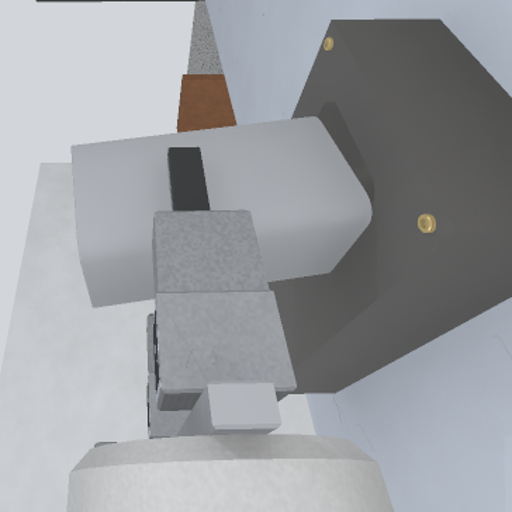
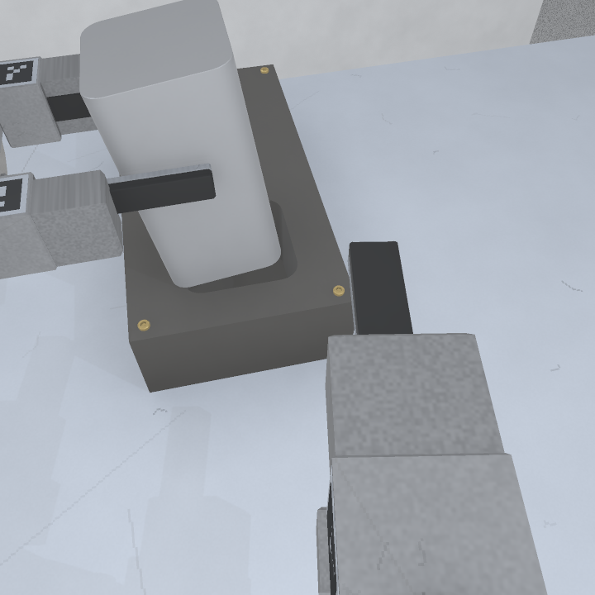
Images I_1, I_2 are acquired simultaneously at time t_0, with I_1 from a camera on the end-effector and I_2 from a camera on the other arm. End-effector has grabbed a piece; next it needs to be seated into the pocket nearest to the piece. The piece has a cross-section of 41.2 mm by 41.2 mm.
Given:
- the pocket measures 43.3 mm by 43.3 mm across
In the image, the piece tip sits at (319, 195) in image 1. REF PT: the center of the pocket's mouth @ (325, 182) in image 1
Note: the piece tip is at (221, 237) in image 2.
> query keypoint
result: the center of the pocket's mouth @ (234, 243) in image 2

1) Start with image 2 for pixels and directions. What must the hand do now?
Tilt the piece's back end 7.8° right, pivoting on its tip. Move the piece 4.7 mm right and 1.0 mm towards the camera. Then slide it straight in.
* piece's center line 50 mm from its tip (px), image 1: (171, 215)
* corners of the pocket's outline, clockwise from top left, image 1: (329, 90), (381, 196), (322, 270), (290, 173)
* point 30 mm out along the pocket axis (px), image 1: (237, 183)
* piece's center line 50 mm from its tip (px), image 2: (182, 129)
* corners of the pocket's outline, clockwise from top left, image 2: (172, 213), (278, 197), (301, 276), (183, 296)
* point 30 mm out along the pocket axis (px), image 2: (226, 183)
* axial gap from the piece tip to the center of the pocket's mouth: 3.2 mm
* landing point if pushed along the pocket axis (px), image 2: (222, 242)
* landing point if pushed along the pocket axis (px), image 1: (328, 195)

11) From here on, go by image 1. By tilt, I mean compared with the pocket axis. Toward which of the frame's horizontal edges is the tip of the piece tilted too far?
Toward the top edge

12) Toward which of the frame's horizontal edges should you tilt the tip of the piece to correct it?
Toward the bottom edge
